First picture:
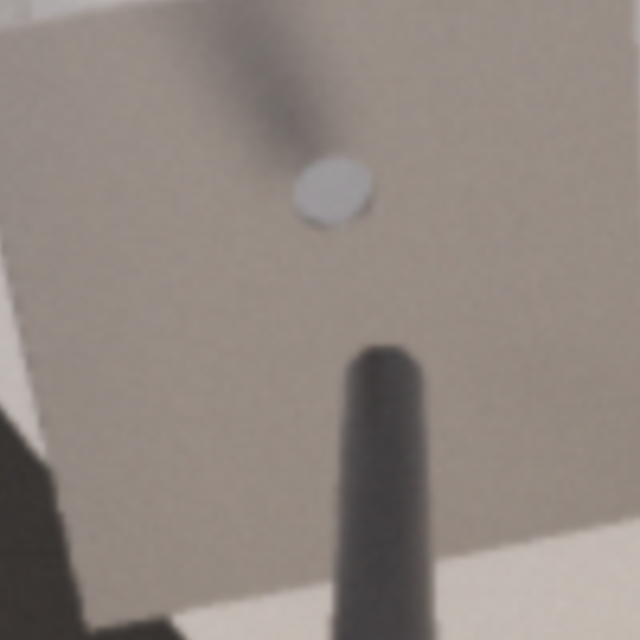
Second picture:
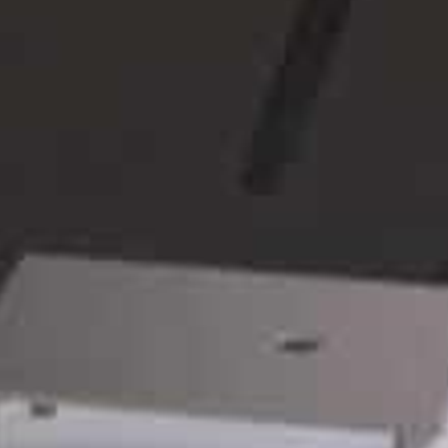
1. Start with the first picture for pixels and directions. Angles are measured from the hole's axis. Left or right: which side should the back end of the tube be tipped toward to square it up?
Right
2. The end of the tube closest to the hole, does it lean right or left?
It leans right.
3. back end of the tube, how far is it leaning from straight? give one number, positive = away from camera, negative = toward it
-17°
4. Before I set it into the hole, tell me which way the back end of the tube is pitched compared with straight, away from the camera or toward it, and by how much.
Toward the camera by 17°
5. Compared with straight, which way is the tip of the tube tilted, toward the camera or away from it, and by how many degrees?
Away from the camera, 17°
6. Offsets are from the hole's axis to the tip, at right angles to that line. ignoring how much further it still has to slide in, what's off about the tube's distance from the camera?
it's too far
